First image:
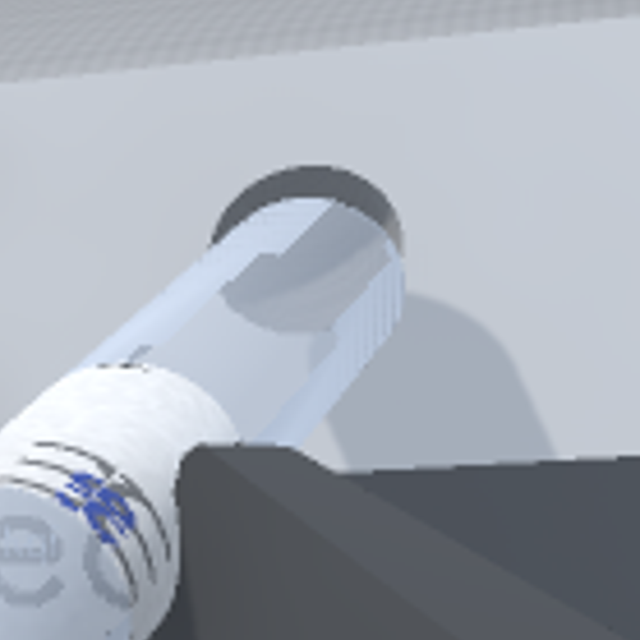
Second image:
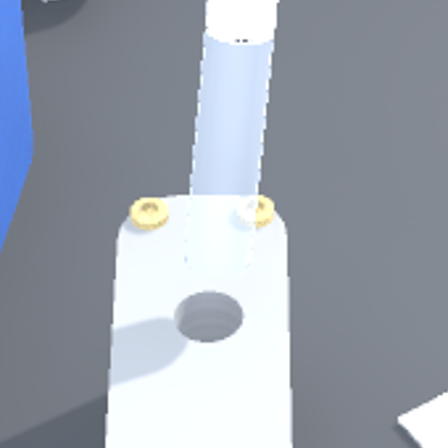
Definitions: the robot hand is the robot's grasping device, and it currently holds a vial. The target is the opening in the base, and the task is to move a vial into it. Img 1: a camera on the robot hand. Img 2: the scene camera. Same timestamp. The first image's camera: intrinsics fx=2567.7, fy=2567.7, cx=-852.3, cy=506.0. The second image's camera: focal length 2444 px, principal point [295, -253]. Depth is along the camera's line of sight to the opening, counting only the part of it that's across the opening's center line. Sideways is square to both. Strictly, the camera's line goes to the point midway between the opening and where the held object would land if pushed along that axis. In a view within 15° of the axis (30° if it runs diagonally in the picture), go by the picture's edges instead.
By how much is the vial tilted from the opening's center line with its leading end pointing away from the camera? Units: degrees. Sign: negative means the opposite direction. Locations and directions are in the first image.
11.2
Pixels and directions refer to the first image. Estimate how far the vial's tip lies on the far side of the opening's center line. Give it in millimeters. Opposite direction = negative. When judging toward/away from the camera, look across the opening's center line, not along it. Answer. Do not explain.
-2
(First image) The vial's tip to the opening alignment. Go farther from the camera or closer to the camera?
Farther
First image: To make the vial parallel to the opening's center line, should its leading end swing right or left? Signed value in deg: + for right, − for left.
-14.8
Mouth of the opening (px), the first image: [305, 251]
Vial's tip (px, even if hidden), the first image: [310, 282]
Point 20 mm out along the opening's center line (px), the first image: [342, 354]
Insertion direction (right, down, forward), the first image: [0.28, -0.40, 0.87]
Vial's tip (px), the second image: [216, 264]
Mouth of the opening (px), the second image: [208, 316]
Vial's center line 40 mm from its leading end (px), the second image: [238, 42]
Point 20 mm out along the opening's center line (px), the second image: [205, 229]
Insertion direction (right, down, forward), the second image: [0.01, 0.84, 0.54]
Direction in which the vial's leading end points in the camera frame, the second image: [-0.10, 0.96, 0.26]
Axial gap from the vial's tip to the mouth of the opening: 11 mm
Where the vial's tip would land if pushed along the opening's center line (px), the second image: [218, 312]
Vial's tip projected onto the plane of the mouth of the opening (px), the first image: [291, 227]
